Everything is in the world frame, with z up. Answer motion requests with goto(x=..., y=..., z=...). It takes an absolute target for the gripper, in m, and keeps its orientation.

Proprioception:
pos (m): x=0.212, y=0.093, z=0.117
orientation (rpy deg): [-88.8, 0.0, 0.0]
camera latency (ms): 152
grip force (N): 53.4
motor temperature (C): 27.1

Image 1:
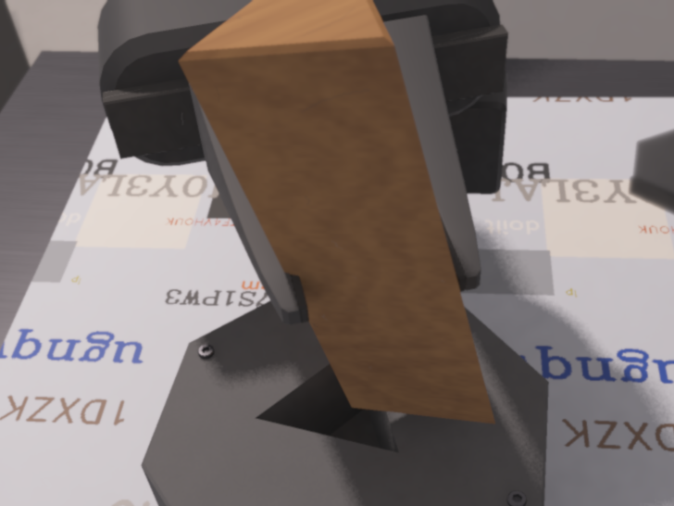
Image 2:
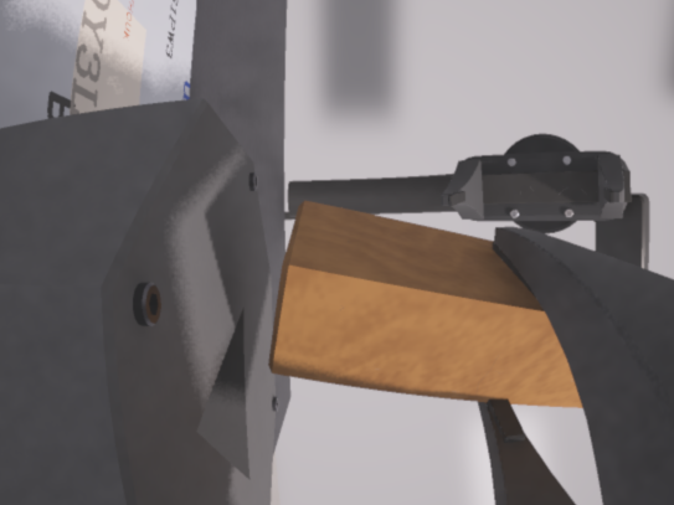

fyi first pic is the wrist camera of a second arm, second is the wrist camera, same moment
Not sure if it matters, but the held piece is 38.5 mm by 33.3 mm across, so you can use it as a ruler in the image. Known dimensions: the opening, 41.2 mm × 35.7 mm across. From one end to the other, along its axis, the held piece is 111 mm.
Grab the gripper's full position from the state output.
x=0.212, y=0.093, z=0.117
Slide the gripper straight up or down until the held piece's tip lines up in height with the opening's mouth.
goto(x=0.212, y=0.093, z=0.106)
